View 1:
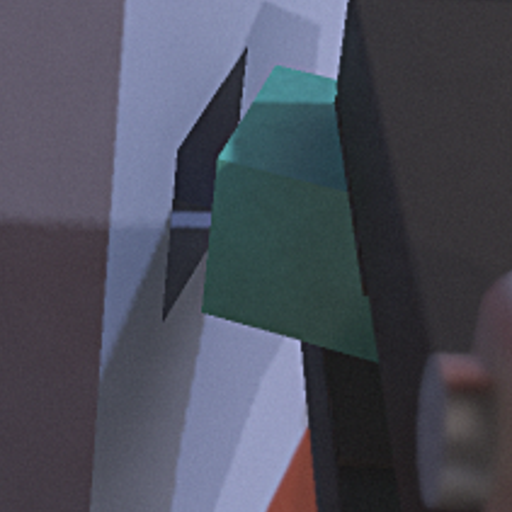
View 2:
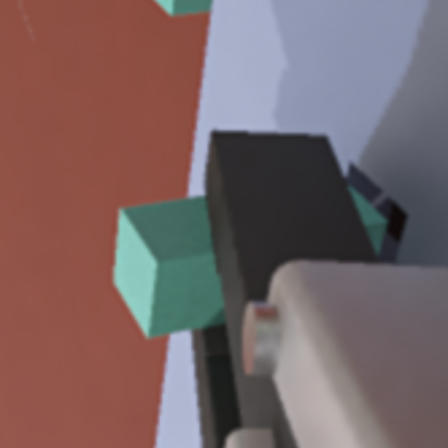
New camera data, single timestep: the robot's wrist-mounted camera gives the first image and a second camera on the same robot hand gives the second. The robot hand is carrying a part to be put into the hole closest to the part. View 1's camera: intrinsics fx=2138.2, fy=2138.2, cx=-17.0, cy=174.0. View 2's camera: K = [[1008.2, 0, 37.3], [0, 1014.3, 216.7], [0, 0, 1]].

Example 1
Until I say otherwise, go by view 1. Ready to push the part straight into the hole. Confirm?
Yes. It's lined up and straight, so guide it straight in.

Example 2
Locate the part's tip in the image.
(238, 187)

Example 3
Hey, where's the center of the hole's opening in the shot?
(205, 183)

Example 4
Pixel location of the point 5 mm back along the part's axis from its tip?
(326, 210)

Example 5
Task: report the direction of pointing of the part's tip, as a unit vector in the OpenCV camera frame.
[-0.92, -0.25, 0.31]

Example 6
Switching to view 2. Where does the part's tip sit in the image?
(352, 233)

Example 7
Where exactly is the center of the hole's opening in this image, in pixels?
(367, 228)

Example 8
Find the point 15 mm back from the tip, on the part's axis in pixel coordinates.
(236, 254)

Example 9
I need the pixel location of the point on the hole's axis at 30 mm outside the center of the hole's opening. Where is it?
(129, 273)

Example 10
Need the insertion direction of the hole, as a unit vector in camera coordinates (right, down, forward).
[0.95, -0.16, 0.27]

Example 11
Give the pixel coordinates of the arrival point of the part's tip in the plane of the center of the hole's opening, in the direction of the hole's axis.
(366, 230)

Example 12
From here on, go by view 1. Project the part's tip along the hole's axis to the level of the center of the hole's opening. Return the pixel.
(205, 178)
